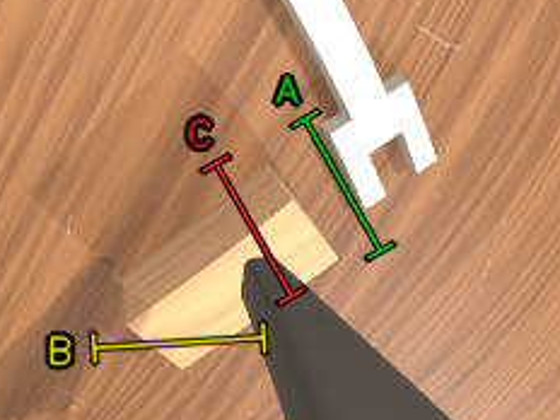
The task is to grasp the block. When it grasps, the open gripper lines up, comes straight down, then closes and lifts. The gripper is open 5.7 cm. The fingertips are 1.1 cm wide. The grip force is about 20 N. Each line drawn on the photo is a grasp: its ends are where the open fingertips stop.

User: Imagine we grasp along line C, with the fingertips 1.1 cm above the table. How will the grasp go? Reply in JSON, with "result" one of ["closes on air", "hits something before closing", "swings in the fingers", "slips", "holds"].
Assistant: {"result": "holds"}
